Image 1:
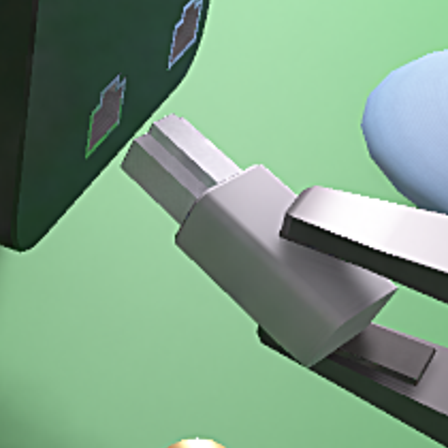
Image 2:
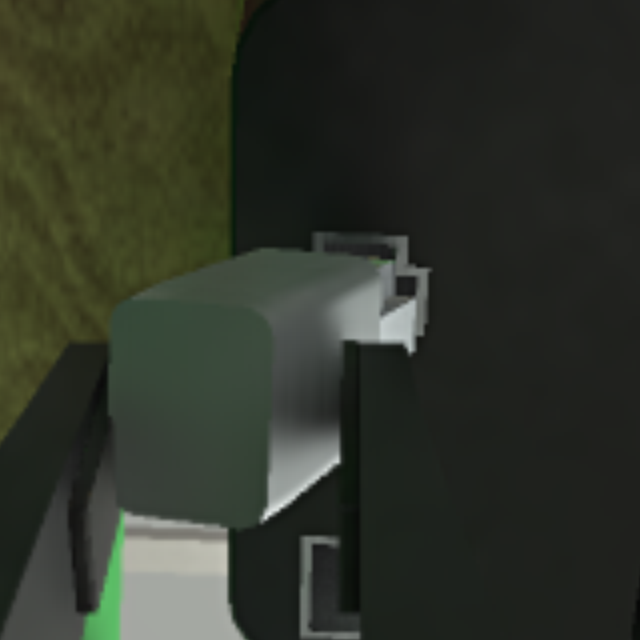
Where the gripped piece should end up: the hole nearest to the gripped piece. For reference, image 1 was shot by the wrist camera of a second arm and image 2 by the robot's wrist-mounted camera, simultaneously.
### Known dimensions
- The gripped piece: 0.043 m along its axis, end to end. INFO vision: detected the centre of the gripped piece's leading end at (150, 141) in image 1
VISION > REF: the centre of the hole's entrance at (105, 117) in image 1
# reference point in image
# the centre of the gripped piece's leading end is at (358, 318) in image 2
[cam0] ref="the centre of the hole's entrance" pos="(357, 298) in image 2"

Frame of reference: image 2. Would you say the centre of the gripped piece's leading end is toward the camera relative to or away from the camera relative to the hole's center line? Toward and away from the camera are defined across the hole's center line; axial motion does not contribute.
Toward

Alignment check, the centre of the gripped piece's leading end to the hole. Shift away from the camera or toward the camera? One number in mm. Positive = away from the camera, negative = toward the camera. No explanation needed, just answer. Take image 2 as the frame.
+2.8

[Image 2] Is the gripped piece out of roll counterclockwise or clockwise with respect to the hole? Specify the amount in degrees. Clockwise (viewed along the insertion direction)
Counterclockwise, 3 deg

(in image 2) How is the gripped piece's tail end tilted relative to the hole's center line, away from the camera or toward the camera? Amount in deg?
Toward, 20 deg

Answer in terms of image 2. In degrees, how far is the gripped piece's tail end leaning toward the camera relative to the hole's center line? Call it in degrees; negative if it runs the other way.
+20

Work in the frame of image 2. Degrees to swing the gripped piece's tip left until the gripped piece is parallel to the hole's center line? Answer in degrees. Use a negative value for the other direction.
+16

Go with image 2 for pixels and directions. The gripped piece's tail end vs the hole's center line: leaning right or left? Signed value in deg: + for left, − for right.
+16
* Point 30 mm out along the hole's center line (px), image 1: (282, 171)
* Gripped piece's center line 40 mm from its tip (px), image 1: (335, 313)
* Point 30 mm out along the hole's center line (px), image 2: (356, 469)
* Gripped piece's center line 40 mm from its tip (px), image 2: (205, 404)
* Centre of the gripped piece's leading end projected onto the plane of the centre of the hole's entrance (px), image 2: (358, 273)
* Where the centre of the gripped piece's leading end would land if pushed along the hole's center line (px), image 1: (98, 125)
